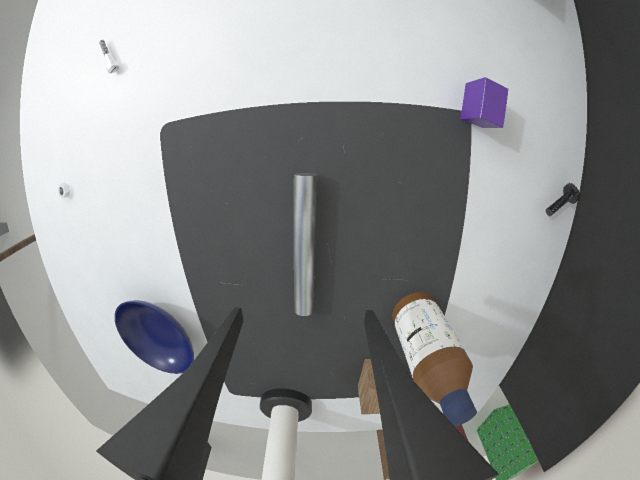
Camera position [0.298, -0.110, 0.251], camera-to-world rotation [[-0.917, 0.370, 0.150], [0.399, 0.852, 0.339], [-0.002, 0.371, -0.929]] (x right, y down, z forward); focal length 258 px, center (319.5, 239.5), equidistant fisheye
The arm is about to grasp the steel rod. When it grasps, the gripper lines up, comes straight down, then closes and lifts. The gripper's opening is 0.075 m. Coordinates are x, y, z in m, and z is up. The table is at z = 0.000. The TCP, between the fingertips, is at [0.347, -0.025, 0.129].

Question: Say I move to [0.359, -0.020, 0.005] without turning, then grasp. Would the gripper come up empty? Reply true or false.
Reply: false

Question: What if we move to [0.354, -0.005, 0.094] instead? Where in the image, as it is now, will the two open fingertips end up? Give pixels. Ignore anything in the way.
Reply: [259, 307] and [357, 308]

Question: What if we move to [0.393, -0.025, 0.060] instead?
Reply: [221, 280] and [303, 283]

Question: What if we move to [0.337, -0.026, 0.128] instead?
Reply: [255, 305] and [379, 306]

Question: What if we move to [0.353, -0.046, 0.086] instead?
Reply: [235, 258] and [337, 259]
